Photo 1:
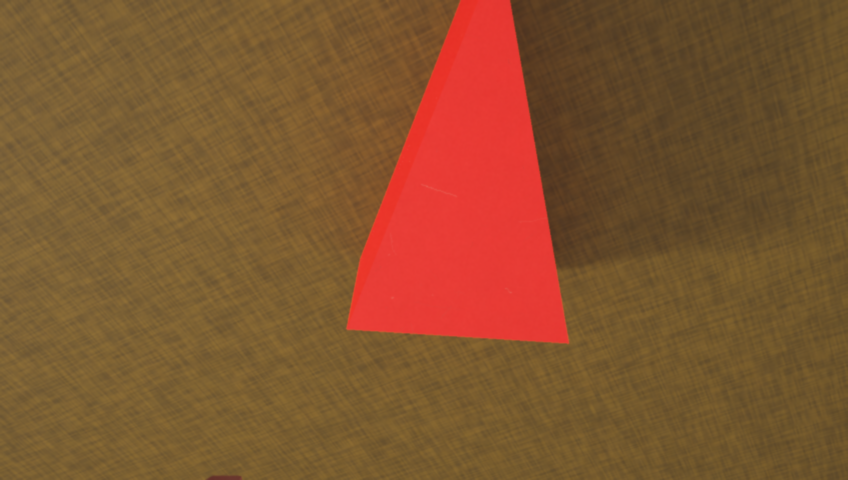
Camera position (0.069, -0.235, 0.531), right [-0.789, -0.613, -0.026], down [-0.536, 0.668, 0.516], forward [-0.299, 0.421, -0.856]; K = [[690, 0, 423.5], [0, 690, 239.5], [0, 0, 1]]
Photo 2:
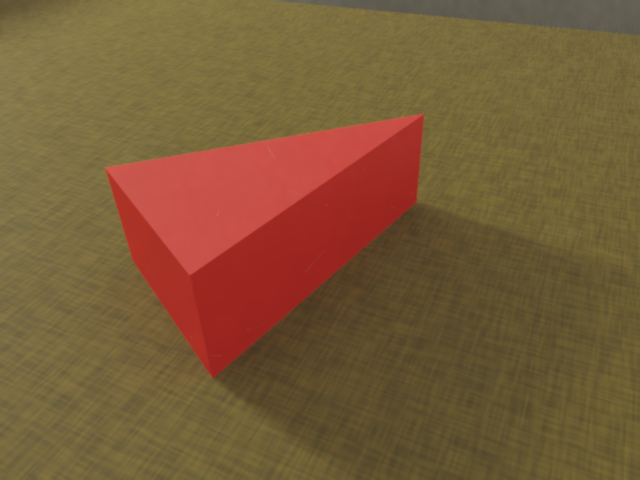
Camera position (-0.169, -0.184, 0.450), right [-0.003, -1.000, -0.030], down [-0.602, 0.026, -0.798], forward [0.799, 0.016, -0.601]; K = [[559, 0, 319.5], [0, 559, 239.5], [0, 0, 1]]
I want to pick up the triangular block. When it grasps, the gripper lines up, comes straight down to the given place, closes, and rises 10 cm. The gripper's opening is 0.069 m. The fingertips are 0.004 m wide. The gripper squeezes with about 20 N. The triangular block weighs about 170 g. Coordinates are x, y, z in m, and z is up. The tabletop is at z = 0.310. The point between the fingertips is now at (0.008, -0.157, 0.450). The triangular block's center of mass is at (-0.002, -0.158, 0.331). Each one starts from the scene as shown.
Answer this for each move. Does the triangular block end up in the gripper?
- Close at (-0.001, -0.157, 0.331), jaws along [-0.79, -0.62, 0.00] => Yes.
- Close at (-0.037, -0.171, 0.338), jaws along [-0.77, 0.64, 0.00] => No.
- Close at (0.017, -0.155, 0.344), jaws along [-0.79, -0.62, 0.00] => No.
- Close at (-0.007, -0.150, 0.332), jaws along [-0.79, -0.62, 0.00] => Yes.
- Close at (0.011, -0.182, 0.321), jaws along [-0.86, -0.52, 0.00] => Yes.
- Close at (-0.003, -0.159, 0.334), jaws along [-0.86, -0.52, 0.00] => Yes.
